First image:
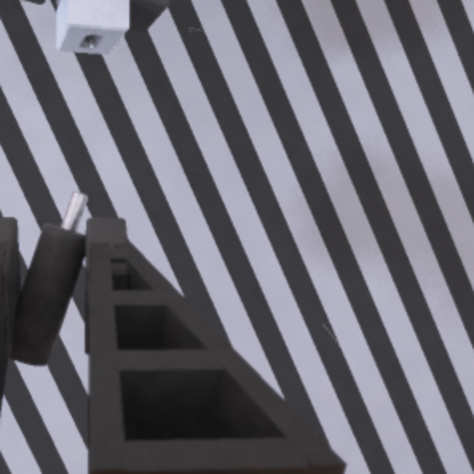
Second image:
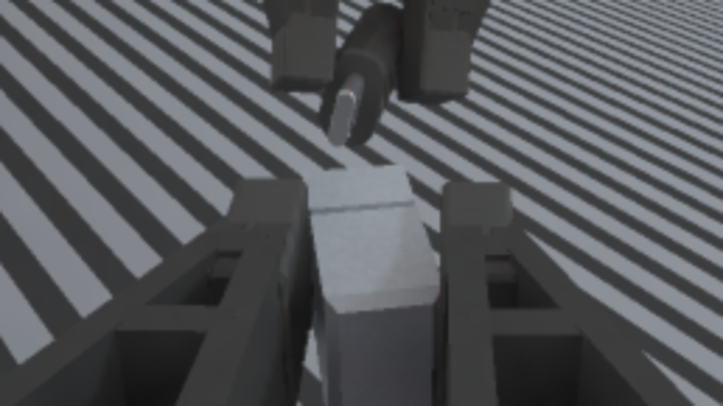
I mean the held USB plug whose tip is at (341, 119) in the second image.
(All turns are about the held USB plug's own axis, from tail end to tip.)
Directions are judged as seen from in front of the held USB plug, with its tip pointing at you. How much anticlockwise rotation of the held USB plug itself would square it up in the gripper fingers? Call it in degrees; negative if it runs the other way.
4
